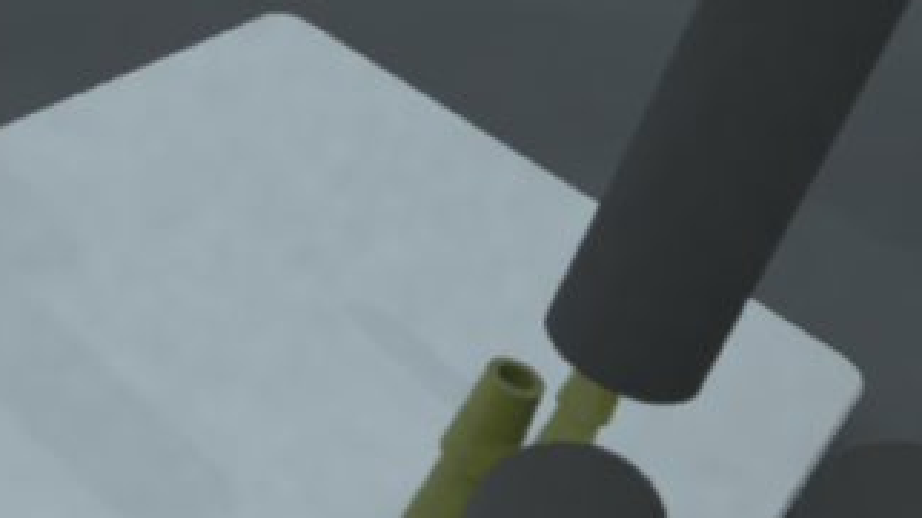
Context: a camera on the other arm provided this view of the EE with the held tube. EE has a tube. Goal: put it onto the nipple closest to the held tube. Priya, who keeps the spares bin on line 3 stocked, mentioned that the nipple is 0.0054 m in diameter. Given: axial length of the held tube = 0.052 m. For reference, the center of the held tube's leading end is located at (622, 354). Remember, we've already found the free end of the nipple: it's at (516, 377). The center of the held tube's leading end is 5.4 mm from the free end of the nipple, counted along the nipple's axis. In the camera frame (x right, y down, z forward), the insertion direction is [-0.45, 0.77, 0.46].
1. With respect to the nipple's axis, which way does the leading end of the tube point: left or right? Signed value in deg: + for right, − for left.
1
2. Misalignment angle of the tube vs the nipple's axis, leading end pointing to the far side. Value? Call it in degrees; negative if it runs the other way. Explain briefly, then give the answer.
If it were straight, the tube would be seen about 61° from end-on
It's seen about 63° from end-on
Its back end leans 63 - 61 = 2° to the far side, so its leading end points to the near side
Final answer: -2
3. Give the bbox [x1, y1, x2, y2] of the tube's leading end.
[542, 303, 700, 408]
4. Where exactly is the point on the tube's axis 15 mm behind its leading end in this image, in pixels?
(720, 161)
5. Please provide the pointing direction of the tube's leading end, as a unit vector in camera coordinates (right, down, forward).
[-0.43, 0.79, 0.44]
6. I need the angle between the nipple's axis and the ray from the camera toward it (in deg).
59
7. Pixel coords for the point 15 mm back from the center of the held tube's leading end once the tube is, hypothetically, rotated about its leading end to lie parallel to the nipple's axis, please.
(724, 167)
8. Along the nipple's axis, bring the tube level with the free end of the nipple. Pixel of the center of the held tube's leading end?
(587, 417)
